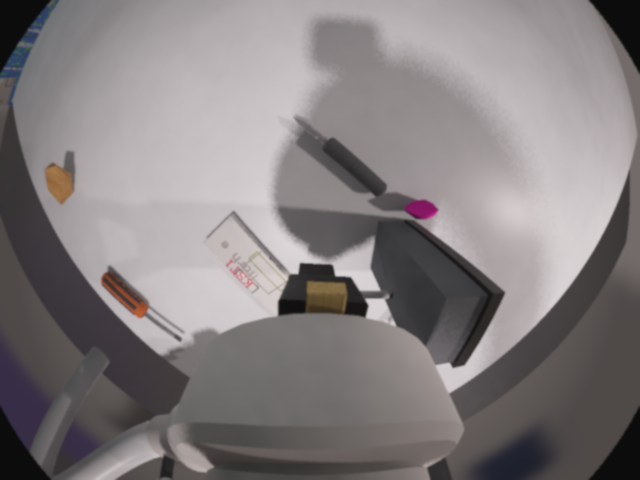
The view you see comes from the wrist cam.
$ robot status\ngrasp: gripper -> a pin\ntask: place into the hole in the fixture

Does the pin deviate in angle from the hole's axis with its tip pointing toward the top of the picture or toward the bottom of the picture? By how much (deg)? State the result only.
0°

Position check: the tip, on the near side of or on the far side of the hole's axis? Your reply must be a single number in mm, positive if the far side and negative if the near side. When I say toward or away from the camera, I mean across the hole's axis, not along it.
0.1

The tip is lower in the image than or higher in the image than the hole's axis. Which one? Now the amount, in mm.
0.0 mm

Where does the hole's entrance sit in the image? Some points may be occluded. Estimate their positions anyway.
(391, 294)

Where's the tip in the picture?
(389, 294)

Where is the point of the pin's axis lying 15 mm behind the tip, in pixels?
(366, 294)

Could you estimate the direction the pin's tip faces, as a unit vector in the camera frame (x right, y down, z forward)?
[1.00, 0.06, 0.05]

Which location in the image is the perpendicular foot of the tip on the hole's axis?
(389, 294)

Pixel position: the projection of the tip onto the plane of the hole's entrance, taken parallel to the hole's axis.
(391, 294)

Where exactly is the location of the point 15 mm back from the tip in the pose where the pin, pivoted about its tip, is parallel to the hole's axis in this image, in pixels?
(366, 294)
